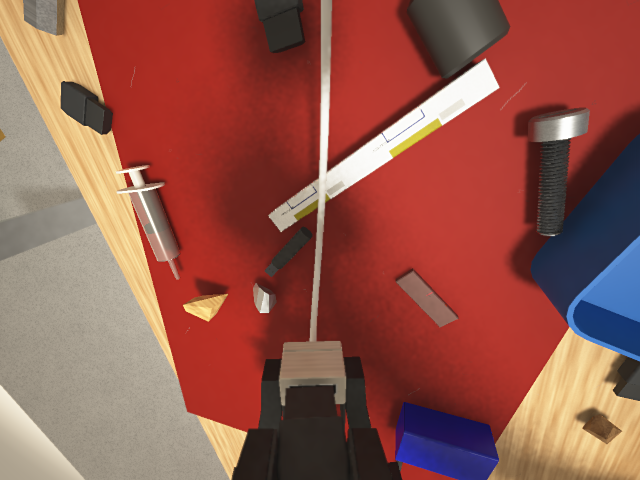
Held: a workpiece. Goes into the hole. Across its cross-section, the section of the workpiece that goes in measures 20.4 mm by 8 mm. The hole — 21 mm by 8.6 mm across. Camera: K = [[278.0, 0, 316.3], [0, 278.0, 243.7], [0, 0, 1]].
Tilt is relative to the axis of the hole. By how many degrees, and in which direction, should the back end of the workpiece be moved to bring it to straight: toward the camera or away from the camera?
2°, away from the camera
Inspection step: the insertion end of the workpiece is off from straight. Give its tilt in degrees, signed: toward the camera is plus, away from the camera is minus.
-2°
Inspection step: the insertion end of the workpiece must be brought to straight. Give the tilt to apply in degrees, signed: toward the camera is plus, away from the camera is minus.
2°
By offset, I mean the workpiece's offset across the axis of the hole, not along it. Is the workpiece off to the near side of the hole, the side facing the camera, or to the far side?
near
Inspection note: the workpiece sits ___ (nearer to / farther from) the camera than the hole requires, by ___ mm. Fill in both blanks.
Nearer to, 5 mm
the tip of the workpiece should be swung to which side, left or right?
right
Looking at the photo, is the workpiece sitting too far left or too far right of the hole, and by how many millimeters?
Too far left, 2 mm
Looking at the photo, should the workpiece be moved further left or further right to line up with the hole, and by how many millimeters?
Further right, 2 mm
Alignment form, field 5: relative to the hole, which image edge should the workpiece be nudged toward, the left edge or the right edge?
Right edge
